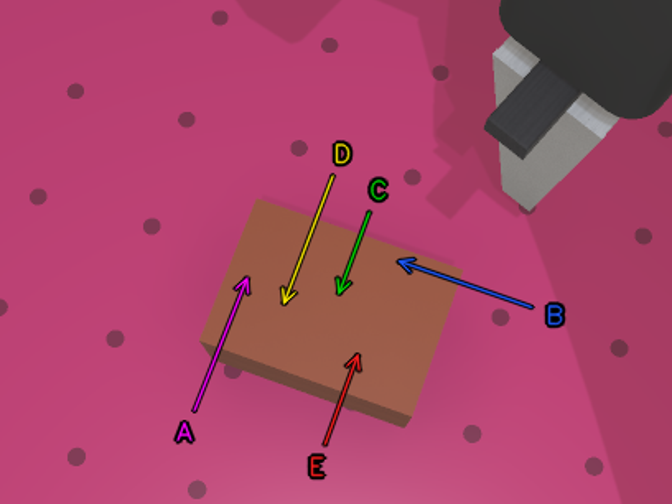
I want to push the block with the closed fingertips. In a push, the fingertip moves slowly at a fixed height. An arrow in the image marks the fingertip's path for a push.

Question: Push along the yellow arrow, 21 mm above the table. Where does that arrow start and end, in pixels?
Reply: From (332, 175) to (284, 302)

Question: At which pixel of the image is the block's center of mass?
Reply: (332, 316)

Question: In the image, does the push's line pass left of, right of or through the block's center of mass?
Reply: Left of it

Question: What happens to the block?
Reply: It slides, and turns counterclockwise by about 30° (seen from above).
